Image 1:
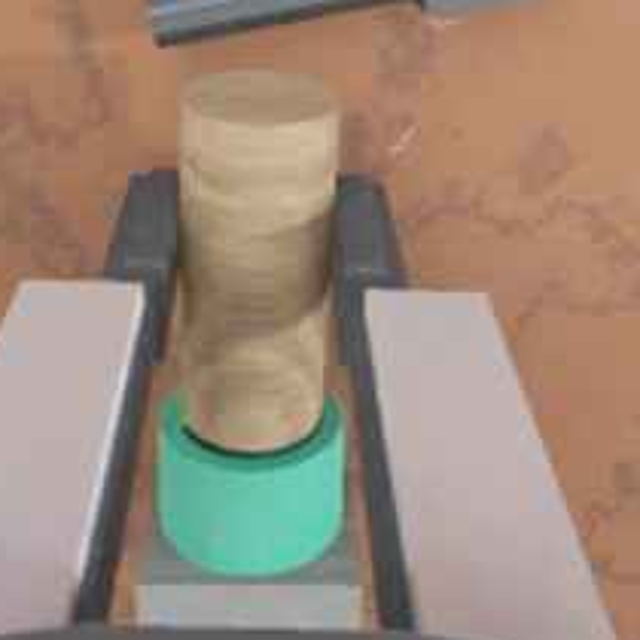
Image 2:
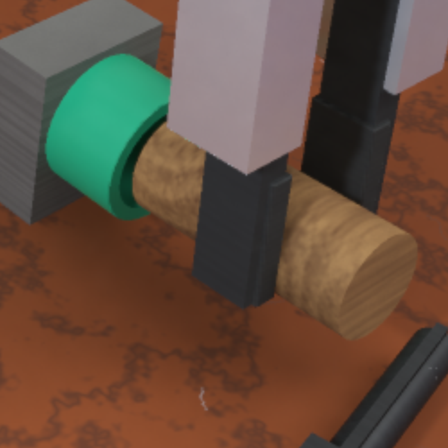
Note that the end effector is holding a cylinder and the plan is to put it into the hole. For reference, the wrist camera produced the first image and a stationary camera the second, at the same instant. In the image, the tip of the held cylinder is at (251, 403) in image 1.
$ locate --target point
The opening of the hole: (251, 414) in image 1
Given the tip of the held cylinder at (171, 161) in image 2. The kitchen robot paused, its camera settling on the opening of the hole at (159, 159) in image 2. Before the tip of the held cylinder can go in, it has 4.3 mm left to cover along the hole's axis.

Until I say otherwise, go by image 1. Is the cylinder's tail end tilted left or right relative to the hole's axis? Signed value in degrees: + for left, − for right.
-1.5
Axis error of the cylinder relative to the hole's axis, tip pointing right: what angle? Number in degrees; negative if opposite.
-1.5
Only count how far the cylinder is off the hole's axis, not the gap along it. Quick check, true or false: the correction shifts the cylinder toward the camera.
False
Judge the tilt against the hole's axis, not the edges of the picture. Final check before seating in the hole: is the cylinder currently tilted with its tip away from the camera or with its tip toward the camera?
It is tilted with its tip 4.8° away from the camera.
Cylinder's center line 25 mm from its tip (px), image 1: (253, 307)
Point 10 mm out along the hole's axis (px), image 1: (251, 375)
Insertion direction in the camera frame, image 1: [-0.01, 0.96, 0.30]
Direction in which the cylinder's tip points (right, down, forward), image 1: [-0.03, 0.93, 0.37]
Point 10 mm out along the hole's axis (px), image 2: (185, 176)
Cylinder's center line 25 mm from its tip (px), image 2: (237, 201)
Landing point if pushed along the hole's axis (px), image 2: (160, 153)
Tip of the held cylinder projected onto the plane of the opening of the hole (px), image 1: (251, 419)
